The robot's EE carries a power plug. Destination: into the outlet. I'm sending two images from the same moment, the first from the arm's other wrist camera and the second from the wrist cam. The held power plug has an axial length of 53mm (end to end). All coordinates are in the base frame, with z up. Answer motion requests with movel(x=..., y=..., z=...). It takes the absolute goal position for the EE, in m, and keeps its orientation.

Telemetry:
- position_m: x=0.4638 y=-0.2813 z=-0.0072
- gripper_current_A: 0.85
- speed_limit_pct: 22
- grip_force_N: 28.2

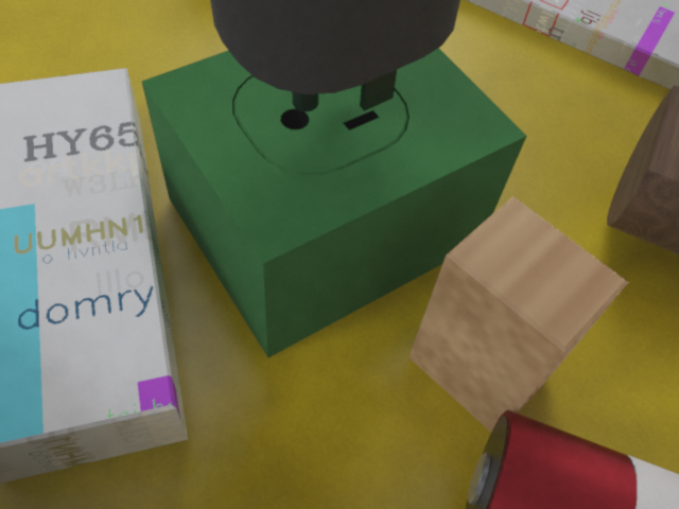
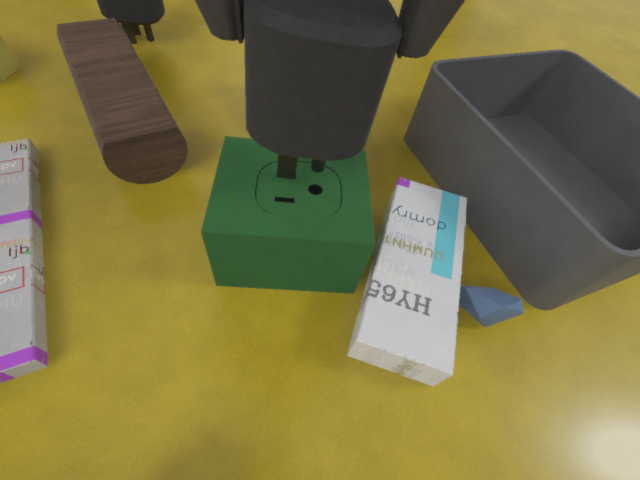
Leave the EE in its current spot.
movel(x=0.4638, y=-0.2813, z=-0.0072)
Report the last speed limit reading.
22%
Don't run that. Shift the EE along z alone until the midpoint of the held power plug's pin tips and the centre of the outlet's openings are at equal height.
movel(x=0.4638, y=-0.2813, z=-0.0144)
